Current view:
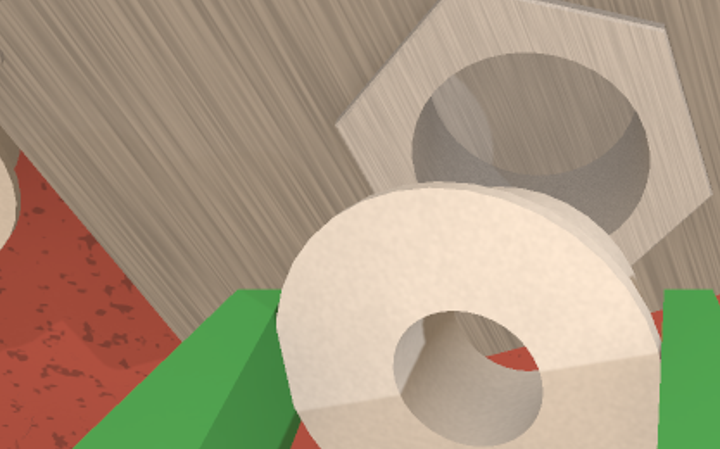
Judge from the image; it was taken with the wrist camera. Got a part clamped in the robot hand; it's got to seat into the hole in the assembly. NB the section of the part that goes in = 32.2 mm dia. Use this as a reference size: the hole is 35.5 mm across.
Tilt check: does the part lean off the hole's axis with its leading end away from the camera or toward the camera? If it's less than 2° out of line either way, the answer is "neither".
Away

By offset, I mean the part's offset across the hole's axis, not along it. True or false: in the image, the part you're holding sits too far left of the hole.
True

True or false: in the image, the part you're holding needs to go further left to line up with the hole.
False

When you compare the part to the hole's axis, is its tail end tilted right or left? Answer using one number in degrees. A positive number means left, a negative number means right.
17

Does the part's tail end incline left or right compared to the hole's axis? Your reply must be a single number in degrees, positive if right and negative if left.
-17

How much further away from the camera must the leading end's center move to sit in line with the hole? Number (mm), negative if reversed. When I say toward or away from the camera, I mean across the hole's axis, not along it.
0.3

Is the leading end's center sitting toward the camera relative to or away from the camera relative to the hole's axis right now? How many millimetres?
Toward, 0.3 mm

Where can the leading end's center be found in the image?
x=518, y=311

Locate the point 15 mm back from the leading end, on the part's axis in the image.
x=475, y=369

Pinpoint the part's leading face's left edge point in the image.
x=394, y=289

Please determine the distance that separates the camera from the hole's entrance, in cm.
15.2 cm

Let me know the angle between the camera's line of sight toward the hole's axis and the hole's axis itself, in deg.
31°

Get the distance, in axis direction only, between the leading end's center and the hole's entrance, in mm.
35.7 mm

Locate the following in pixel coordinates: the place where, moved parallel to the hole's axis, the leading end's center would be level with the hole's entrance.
x=524, y=161

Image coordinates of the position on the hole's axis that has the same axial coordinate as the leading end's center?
x=528, y=313

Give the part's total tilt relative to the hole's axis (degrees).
21°

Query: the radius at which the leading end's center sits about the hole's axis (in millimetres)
1.3 mm
